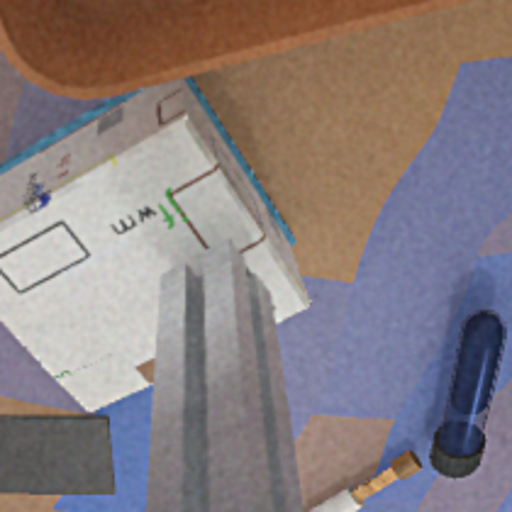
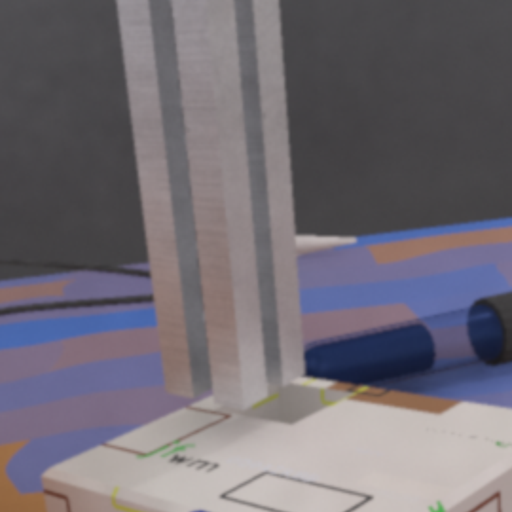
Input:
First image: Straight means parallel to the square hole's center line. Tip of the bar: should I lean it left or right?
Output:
Left.
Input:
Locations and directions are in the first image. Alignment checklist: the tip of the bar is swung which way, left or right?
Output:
right
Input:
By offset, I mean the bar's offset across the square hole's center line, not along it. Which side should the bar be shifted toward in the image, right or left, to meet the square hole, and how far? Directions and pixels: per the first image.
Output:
Right, 1 mm
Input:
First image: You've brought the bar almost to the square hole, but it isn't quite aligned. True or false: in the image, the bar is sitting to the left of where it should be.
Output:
True
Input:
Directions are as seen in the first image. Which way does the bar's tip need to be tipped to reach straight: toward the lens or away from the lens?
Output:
Toward the lens, by 2°.
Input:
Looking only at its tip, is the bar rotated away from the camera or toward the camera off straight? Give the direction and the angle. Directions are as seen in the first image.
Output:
Away from the camera, 2°
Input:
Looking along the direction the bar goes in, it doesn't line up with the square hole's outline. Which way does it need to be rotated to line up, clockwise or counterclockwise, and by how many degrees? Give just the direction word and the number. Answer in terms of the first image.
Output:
clockwise 3
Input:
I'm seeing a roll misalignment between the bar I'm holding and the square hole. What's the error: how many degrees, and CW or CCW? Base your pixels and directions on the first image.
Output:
3° CCW
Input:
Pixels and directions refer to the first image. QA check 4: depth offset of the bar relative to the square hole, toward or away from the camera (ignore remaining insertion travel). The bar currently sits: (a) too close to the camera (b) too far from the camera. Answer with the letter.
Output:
a
